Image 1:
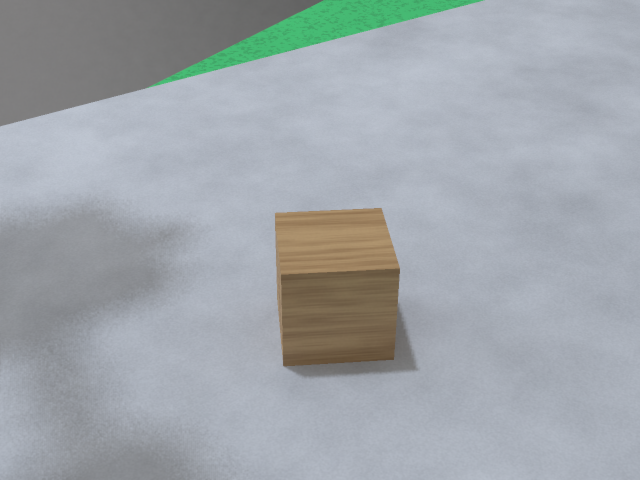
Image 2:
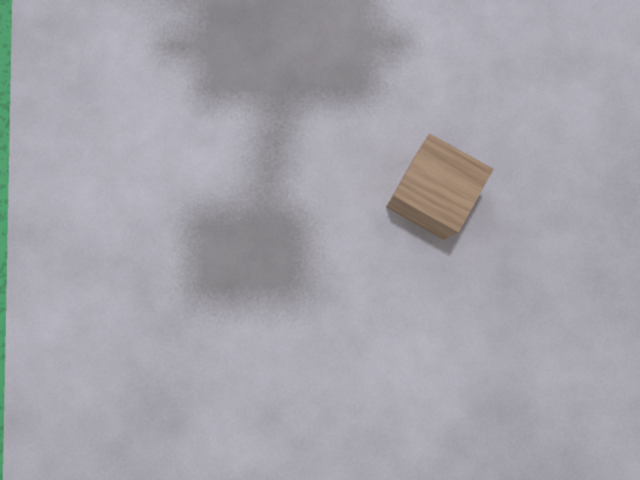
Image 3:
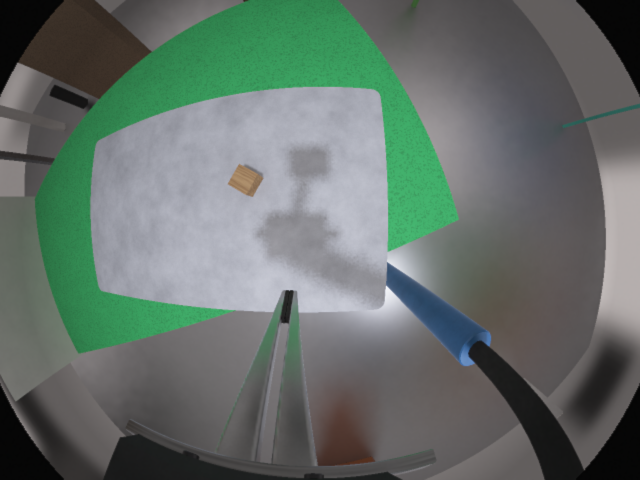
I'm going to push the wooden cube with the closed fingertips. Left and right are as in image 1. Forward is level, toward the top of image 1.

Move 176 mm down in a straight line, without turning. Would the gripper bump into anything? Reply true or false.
false
